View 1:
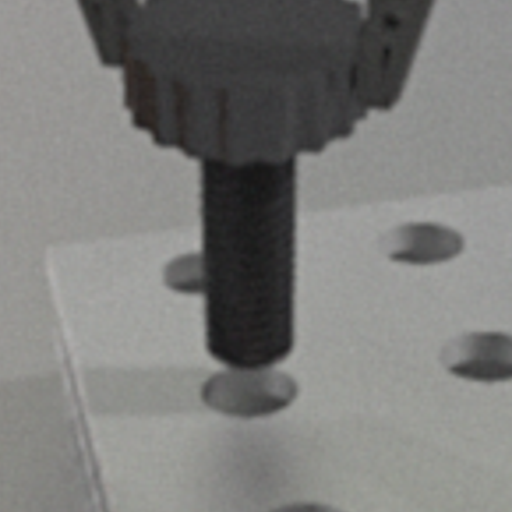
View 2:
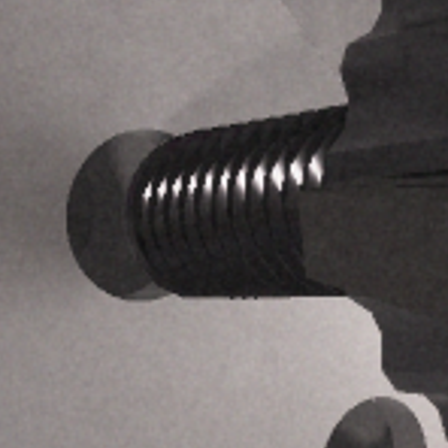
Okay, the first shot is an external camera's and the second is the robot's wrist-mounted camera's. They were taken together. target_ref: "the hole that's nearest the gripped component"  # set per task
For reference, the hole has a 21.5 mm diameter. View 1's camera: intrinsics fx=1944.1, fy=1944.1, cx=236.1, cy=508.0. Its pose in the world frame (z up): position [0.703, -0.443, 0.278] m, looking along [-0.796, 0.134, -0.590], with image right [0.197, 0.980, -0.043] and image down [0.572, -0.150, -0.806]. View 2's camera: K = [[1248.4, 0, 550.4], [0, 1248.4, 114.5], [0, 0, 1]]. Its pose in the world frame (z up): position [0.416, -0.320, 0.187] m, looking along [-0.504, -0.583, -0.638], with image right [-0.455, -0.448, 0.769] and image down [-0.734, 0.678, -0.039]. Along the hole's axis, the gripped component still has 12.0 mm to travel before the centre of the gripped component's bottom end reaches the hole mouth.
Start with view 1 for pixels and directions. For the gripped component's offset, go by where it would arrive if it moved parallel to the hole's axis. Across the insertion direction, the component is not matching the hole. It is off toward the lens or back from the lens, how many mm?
Toward the lens, 0.7 mm.
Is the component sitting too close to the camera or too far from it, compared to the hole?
Too close
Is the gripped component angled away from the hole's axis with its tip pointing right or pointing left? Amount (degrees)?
Left, 2°
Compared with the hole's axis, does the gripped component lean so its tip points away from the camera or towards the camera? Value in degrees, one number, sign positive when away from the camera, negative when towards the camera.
5
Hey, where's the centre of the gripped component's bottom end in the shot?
(249, 345)
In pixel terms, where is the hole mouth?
(249, 390)
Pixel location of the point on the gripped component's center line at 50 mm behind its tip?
(247, 141)
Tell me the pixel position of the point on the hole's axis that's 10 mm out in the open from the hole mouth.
(247, 351)
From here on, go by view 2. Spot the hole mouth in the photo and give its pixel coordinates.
(146, 214)
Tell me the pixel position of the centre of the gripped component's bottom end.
(197, 214)
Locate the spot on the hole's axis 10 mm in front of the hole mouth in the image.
(193, 215)
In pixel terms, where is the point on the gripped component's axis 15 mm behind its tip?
(268, 207)
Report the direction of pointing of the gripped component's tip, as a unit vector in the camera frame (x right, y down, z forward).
[-0.72, 0.10, 0.69]
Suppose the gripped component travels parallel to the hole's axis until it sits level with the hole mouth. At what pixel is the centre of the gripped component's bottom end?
(140, 213)
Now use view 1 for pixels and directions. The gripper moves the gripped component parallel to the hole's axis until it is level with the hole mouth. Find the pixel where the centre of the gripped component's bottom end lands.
(251, 392)
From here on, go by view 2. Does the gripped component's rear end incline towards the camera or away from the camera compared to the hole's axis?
Towards
